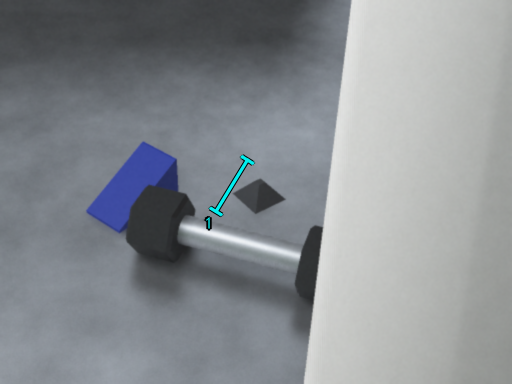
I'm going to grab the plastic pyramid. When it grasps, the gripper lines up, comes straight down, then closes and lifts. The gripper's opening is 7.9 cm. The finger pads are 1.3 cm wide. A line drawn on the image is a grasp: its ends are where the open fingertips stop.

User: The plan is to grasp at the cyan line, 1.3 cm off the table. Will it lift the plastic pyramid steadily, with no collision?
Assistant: No
